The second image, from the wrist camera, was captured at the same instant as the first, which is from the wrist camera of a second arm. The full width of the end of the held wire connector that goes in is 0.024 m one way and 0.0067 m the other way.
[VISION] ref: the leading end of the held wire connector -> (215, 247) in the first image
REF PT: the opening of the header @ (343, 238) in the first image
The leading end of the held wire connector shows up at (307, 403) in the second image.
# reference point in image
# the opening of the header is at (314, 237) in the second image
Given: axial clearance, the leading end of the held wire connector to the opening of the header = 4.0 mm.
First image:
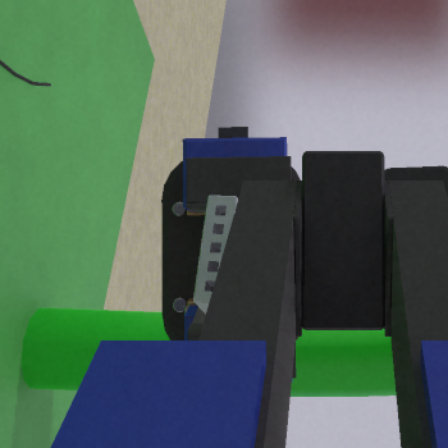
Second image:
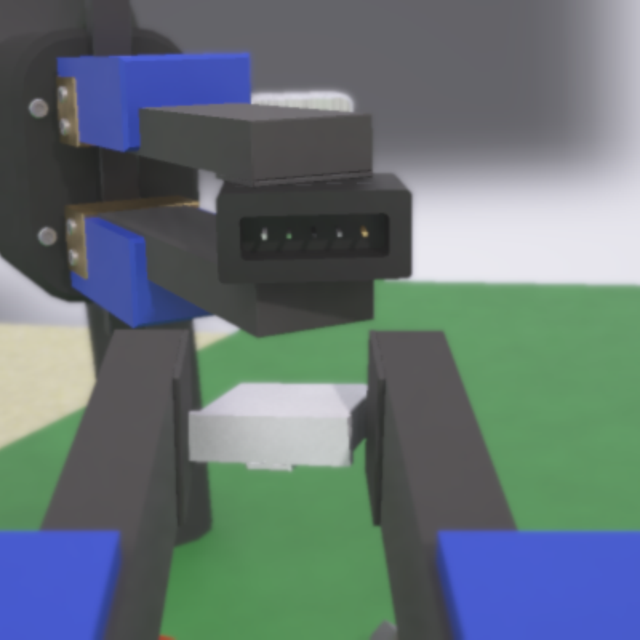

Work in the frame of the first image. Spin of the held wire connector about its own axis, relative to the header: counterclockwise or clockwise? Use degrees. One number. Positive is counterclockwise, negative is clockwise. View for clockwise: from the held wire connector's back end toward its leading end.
+3
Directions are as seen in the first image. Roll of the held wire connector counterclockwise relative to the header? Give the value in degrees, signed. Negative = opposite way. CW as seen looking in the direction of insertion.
+3
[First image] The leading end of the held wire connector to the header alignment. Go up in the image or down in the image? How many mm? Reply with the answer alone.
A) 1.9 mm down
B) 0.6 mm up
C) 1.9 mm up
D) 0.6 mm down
C
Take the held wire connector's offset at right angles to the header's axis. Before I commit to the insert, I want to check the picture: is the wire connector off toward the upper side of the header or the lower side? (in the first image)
It's off toward the lower side in the picture.
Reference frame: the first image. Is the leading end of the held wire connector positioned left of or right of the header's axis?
left
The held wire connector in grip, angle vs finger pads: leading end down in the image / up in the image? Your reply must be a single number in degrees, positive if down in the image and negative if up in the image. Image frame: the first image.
-19
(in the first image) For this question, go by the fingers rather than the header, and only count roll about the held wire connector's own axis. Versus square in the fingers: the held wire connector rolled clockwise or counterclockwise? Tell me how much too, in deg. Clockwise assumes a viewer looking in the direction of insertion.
4 degrees counterclockwise
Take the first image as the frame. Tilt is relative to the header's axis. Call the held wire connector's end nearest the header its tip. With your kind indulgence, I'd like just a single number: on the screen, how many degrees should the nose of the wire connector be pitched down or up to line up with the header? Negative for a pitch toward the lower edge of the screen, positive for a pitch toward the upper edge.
-18°
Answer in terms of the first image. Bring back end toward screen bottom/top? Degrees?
Toward screen top, 18°
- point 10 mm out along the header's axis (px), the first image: (343, 238)
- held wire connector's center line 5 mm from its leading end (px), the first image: (220, 254)
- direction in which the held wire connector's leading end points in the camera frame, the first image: [-0.07, -0.42, -0.90]
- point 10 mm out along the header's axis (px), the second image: (316, 248)
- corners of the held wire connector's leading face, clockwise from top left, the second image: (238, 382), (376, 384), (379, 424), (241, 421)
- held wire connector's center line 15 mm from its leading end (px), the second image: (278, 428)
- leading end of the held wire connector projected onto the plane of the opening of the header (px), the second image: (307, 395)
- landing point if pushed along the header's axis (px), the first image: (212, 247)
